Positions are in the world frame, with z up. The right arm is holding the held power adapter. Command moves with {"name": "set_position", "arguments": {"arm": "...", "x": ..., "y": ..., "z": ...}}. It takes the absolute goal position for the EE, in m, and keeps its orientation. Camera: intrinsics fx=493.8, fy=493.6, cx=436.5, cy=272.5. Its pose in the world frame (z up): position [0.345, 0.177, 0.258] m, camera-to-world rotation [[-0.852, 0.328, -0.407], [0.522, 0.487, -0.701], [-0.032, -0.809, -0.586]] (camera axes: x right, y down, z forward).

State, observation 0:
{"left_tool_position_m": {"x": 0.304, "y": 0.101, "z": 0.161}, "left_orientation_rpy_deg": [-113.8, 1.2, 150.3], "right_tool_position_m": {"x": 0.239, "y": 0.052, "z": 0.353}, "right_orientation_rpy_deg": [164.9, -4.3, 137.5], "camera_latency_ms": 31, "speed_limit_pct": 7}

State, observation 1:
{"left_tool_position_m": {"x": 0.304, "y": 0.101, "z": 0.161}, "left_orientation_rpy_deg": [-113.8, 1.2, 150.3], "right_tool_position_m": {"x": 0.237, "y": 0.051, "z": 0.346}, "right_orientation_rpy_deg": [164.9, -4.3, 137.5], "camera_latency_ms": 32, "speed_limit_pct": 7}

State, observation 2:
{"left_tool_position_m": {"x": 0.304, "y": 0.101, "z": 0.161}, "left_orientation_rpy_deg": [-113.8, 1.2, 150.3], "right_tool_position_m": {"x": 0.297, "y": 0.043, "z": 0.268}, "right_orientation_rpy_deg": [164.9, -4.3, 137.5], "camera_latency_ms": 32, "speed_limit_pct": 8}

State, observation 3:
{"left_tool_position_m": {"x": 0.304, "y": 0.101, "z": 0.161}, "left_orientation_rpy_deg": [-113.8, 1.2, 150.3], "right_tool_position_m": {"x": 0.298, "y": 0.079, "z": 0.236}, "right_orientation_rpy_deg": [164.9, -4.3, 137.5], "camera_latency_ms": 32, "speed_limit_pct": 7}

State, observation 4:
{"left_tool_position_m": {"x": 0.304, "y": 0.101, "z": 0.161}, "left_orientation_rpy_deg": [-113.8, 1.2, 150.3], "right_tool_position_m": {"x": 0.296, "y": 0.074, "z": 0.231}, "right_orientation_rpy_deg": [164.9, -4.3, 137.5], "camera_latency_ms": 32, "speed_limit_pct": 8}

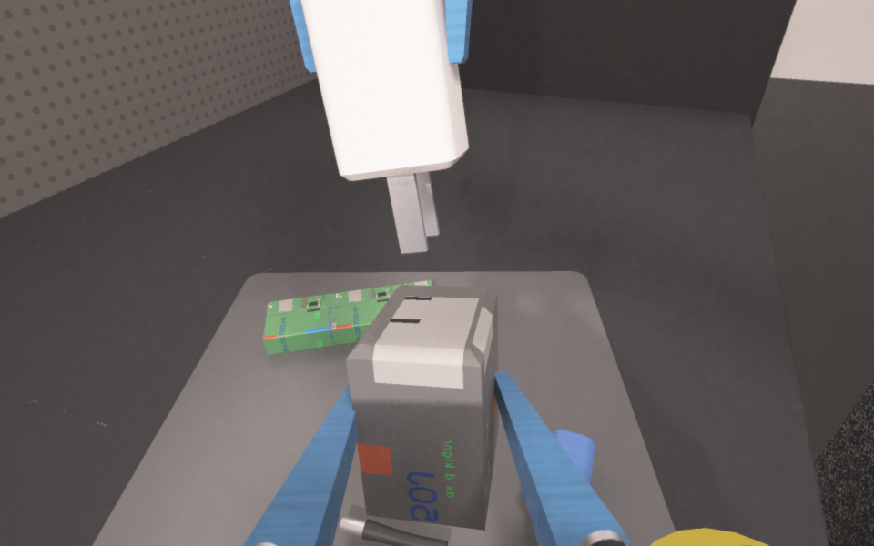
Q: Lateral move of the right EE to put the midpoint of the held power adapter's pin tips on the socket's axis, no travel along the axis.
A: {"name": "set_position", "arguments": {"arm": "right", "x": 0.303, "y": 0.080, "z": 0.233}}
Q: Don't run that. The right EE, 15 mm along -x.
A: {"name": "set_position", "arguments": {"arm": "right", "x": 0.281, "y": 0.074, "z": 0.231}}
